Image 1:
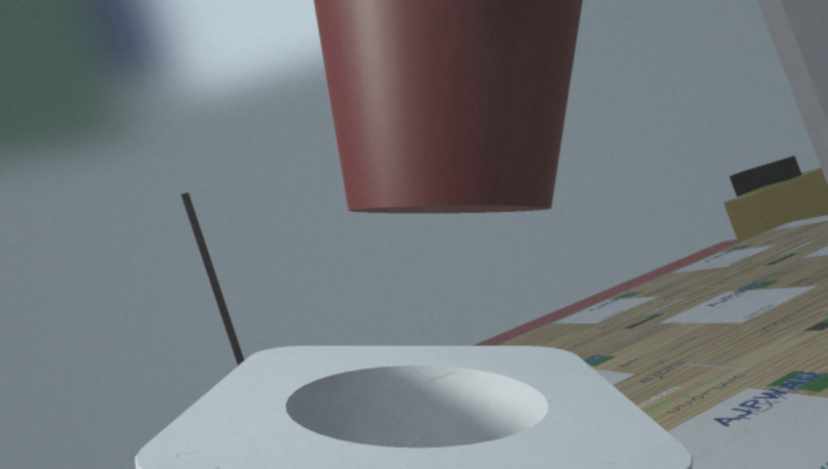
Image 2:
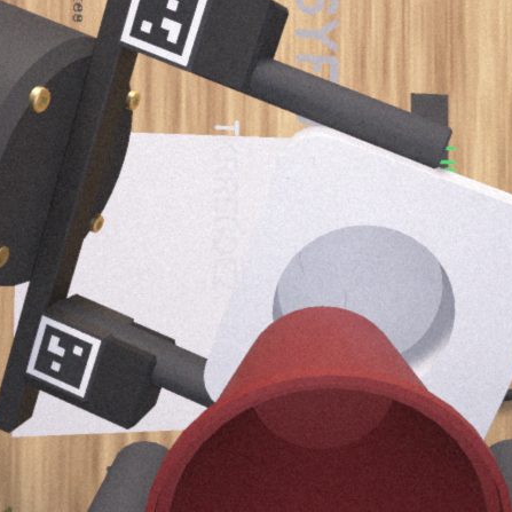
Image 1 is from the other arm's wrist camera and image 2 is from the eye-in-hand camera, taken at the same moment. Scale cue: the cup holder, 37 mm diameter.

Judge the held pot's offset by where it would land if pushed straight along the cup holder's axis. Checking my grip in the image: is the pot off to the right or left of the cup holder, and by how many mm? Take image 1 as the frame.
Right, 4.4 mm
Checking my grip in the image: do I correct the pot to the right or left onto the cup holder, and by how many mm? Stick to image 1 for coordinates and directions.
Left, 4.4 mm
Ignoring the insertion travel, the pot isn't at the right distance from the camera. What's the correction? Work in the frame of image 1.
Move it farther from the camera.
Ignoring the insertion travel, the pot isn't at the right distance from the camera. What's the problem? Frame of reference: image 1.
It's too close to the camera.
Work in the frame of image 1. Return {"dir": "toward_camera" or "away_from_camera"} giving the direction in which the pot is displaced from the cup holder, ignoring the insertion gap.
{"dir": "toward_camera"}
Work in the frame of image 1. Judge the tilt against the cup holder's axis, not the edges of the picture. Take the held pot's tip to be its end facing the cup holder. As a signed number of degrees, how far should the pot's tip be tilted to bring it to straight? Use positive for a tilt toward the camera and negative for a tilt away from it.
-2°
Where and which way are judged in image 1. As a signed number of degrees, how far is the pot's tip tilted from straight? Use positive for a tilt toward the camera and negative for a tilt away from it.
+2°
